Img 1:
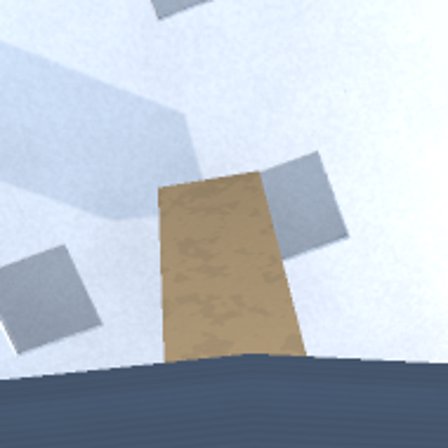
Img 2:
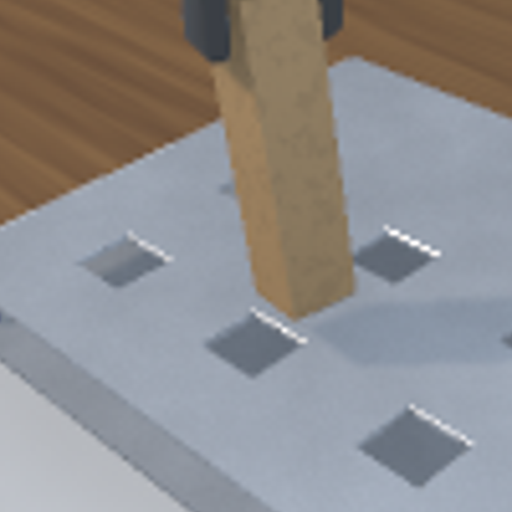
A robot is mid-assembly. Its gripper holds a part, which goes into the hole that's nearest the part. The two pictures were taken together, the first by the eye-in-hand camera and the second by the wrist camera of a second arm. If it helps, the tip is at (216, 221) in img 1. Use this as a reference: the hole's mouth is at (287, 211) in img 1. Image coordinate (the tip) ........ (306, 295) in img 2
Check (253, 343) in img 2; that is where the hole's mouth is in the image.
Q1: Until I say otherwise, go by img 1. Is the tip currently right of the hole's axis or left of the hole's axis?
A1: left

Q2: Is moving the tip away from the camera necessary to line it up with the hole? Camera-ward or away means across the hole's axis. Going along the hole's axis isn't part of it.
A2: yes

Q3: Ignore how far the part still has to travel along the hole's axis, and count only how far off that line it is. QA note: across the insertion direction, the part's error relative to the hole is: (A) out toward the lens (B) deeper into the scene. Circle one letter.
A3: A

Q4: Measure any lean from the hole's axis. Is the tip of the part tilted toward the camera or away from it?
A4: toward

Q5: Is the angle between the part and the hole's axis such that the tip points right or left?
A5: left

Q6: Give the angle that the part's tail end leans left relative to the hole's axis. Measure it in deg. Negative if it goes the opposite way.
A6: -5

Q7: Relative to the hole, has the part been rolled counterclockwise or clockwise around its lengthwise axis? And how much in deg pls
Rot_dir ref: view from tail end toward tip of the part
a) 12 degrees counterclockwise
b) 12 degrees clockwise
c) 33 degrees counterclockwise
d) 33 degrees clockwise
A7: b

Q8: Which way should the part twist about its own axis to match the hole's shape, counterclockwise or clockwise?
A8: counterclockwise

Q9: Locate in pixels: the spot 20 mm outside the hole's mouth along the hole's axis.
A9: (295, 264)

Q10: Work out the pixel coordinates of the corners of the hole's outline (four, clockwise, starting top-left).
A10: (226, 185), (316, 152), (348, 237), (260, 268)

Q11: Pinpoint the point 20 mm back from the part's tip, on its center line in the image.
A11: (227, 297)

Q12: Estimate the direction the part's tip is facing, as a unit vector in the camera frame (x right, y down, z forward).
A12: [-0.11, -0.43, 0.90]

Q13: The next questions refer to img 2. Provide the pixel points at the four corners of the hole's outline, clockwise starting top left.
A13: (201, 344), (254, 311), (305, 342), (252, 377)

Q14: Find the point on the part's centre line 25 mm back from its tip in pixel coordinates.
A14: (286, 174)

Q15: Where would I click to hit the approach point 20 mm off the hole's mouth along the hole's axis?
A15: (248, 256)

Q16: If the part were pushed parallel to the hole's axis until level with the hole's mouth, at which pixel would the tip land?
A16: (306, 334)

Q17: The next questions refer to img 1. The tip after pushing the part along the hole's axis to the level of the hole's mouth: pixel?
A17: (217, 199)
